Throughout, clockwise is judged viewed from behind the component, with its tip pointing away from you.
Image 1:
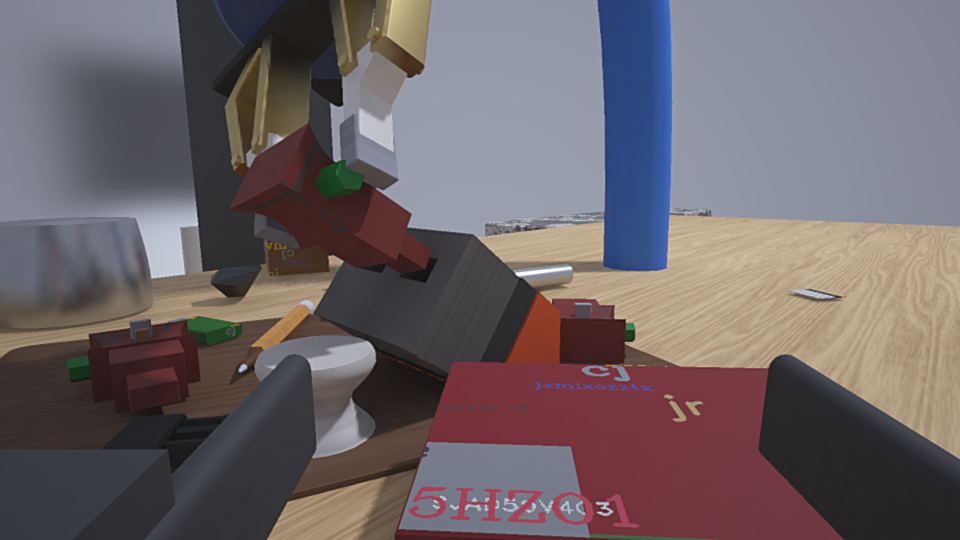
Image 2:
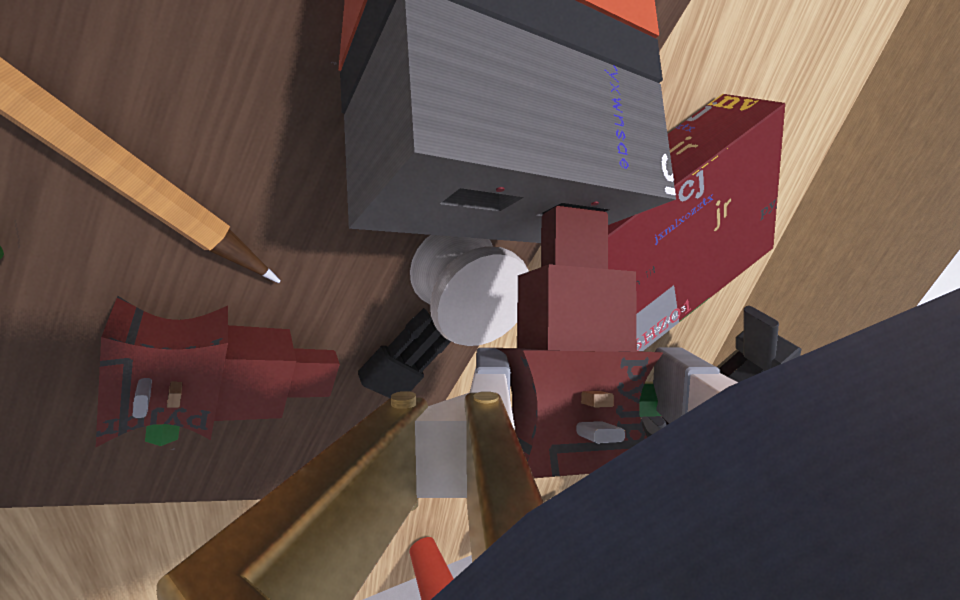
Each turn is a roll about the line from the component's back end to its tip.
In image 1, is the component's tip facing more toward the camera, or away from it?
Away
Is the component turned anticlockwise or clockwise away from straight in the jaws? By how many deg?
17 degrees clockwise
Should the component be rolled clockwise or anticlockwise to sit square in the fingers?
Anticlockwise
